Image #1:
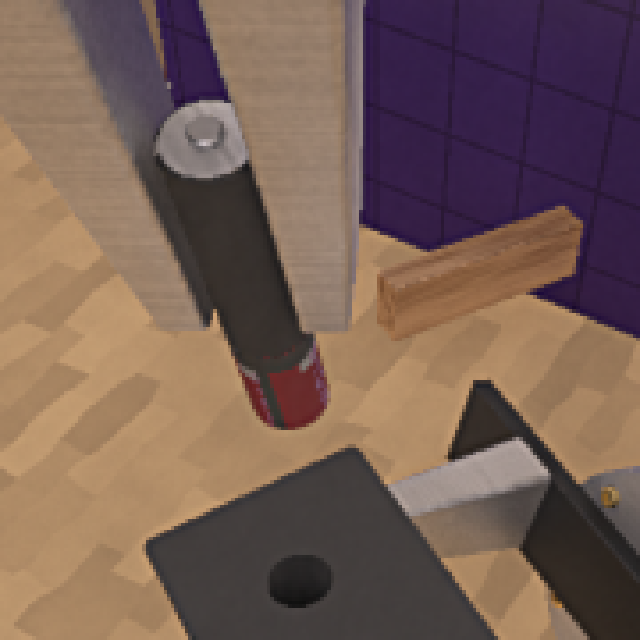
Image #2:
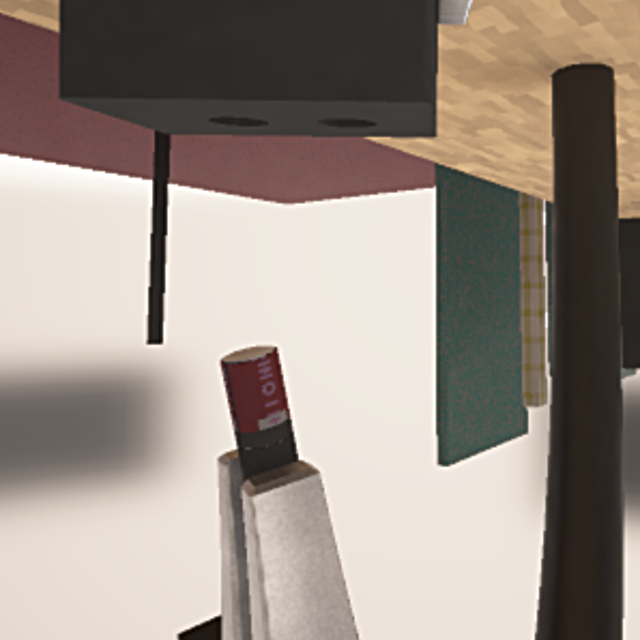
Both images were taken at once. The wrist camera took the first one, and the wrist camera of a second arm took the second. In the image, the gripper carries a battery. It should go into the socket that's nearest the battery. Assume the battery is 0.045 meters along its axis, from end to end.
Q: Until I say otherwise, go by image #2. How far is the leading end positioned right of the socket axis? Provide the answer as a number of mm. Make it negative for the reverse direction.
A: 2.1

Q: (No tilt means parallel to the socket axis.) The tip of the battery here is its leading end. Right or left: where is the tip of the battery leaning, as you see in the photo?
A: left

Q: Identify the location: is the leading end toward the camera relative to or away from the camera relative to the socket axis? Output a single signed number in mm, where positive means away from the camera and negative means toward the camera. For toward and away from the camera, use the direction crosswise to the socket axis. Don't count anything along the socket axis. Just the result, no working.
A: -6.3

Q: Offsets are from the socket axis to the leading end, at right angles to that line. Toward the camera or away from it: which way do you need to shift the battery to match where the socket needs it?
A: Away

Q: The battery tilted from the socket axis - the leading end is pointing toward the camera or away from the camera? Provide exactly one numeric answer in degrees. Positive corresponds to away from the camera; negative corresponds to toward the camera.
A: -2

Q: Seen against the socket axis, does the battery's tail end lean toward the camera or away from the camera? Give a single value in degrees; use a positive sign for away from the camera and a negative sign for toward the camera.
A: 2
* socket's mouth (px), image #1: (299, 580)
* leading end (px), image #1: (291, 397)
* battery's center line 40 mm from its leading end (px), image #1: (217, 170)
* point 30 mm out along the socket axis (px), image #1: (263, 462)
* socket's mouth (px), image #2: (238, 121)
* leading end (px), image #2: (248, 353)
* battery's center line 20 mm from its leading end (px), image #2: (268, 454)
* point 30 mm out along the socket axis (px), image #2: (237, 277)
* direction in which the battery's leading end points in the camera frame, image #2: [-0.16, -0.98, -0.11]
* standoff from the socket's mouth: 43.6 mm
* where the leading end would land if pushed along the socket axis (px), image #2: (250, 117)
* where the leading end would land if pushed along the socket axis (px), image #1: (338, 582)

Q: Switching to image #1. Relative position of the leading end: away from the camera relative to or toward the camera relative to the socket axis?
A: toward

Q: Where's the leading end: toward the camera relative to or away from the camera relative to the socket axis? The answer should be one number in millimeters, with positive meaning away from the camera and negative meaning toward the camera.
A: -2.4
